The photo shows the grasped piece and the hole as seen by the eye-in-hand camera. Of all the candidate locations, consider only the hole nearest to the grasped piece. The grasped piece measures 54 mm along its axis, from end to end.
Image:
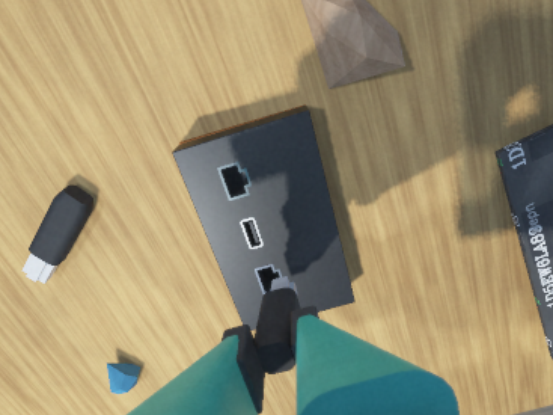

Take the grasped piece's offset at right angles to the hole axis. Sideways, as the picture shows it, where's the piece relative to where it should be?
Too far right
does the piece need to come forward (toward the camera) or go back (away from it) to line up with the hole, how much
back, 1.9 mm
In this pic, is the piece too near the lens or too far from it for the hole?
Too near
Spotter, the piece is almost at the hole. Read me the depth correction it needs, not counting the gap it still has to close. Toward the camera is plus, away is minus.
-1.9 mm
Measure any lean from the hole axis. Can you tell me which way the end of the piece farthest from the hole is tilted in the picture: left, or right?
Left
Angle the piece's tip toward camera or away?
toward
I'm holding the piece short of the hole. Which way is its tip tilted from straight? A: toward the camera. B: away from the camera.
B
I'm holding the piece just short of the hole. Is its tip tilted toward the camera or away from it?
Away from the camera.
